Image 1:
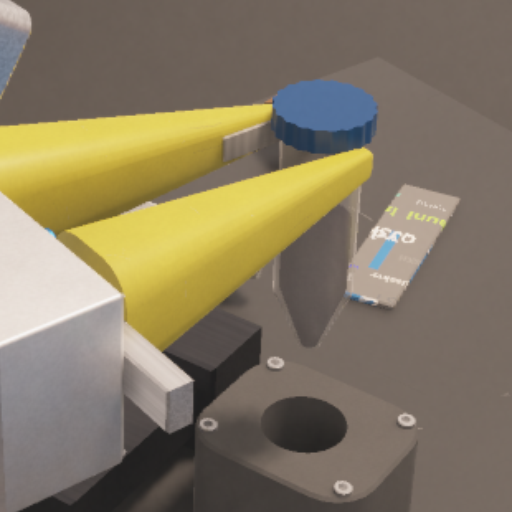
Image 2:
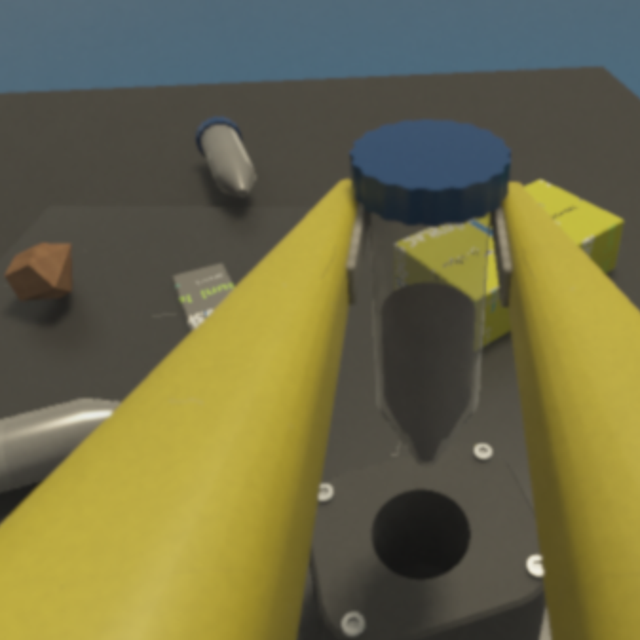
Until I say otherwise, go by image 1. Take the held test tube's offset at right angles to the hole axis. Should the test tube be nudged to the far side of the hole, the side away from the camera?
Yes
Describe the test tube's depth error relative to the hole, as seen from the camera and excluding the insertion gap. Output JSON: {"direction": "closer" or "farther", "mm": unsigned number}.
{"direction": "closer", "mm": 1.4}
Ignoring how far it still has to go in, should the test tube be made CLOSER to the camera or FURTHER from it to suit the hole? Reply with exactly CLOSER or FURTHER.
FURTHER
